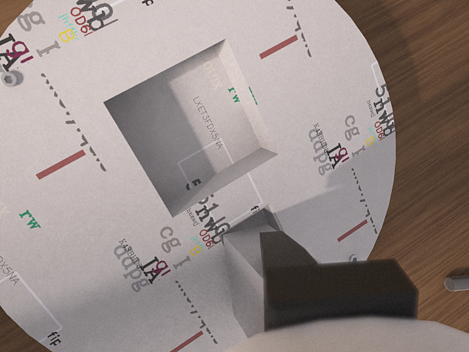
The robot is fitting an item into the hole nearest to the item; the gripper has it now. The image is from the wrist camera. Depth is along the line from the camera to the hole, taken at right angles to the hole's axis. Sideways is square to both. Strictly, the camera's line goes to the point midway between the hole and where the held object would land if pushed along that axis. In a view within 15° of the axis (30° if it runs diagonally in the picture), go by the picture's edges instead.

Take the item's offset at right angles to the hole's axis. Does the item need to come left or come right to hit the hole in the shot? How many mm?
Right, 7.6 mm

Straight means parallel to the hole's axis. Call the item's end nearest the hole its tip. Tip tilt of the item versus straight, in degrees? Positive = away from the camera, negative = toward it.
+5°

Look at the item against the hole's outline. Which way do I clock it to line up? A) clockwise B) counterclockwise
B
